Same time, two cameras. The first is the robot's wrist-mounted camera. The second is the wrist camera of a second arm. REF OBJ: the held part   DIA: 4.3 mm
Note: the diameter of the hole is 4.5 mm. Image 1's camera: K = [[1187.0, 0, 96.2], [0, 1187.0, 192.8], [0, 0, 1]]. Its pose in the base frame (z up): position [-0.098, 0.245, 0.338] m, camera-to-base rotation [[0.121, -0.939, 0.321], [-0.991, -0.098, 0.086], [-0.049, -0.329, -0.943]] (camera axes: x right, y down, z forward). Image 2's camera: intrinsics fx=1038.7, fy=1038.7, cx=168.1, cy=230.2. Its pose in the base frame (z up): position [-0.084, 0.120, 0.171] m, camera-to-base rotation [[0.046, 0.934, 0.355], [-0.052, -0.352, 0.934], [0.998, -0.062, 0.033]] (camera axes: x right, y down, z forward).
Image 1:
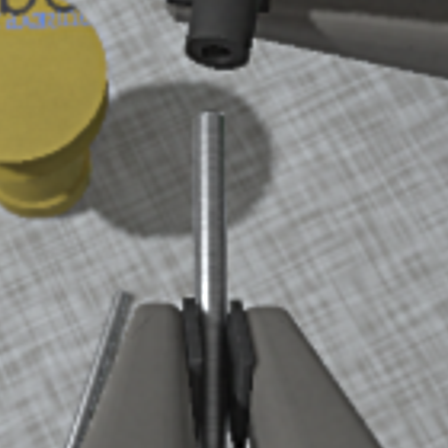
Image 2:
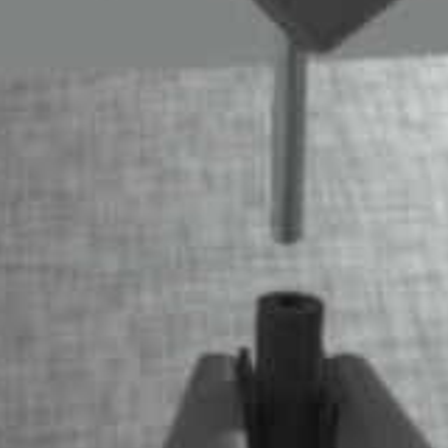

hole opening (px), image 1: (216, 53)
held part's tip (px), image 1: (209, 113)
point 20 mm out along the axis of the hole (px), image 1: (191, 186)
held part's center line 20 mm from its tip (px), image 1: (210, 256)
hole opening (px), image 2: (290, 302)
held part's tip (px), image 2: (286, 240)
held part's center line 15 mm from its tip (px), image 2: (289, 132)
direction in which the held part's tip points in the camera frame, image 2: [0.03, 0.90, 0.44]
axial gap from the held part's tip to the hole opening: 8.8 mm
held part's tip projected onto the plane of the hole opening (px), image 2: (284, 304)
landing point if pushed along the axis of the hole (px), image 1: (220, 57)
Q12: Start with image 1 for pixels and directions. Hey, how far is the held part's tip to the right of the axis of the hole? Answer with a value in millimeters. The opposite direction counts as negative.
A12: +0.6
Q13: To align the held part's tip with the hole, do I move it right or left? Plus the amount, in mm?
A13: 0.6 mm left
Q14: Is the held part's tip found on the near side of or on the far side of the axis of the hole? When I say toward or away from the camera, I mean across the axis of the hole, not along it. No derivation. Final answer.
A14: far side
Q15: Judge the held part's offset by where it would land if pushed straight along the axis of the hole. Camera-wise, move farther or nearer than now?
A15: Nearer
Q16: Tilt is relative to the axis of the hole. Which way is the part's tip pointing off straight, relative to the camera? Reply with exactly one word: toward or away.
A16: toward
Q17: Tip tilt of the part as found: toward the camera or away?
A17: As found, the tip is tilted 2° toward the camera.
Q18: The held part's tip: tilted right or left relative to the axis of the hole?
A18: left
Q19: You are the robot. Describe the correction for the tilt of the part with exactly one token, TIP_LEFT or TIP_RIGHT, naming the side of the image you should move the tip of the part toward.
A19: TIP_RIGHT
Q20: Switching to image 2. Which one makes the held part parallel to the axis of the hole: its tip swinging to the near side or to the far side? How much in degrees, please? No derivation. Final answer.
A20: 10 deg to the near side
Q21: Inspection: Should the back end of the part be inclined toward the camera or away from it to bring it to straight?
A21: The back end should be inclined 10° away from the camera.
